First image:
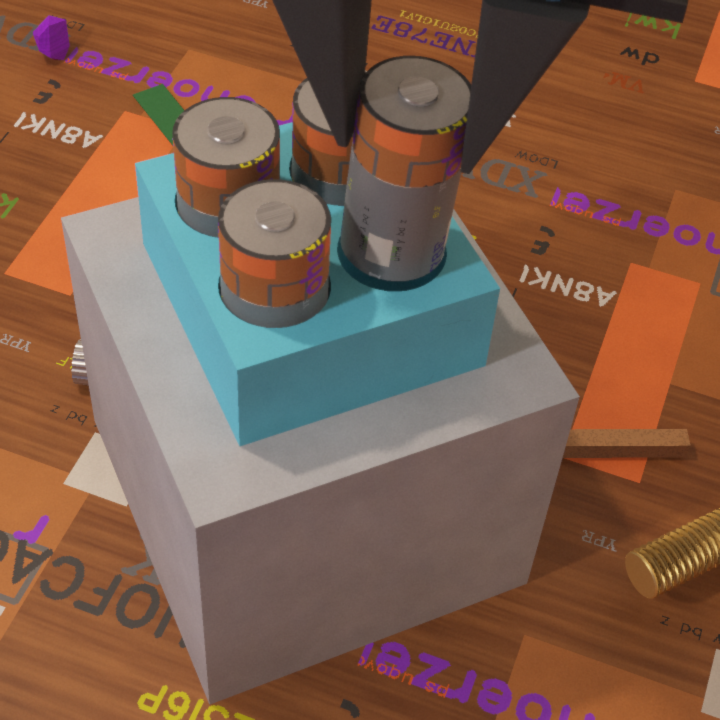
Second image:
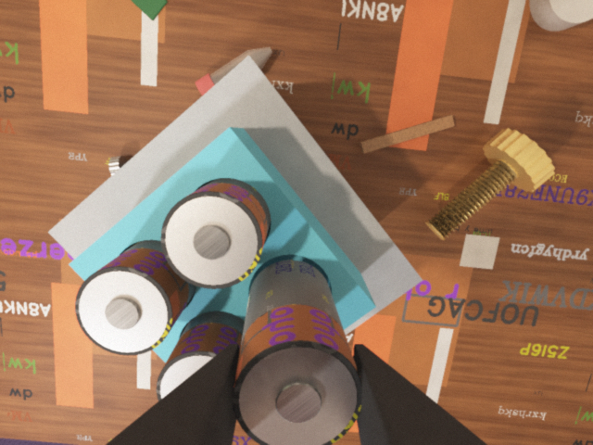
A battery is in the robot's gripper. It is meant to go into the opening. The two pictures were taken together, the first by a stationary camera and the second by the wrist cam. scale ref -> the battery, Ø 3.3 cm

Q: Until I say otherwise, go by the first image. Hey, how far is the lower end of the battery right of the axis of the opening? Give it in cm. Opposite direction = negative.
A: -0.01
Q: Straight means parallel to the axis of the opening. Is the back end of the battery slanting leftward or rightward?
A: It slants rightward.
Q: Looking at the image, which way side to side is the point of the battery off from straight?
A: Left
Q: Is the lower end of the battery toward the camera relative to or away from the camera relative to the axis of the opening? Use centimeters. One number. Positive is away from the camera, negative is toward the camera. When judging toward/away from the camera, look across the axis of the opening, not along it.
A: -0.01
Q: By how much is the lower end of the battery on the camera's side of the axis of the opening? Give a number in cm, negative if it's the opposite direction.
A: 0.01
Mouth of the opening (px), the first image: [392, 250]
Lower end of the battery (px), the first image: [392, 242]
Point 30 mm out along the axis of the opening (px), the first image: [398, 181]
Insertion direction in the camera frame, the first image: [-0.05, 0.62, 0.78]
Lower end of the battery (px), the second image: [290, 298]
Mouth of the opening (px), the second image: [290, 294]
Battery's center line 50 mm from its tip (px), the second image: [296, 373]
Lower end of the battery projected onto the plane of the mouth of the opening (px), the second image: [290, 294]
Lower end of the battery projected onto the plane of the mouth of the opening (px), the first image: [391, 250]
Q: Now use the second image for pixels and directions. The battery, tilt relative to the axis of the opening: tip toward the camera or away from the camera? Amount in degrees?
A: Away, 0.1°
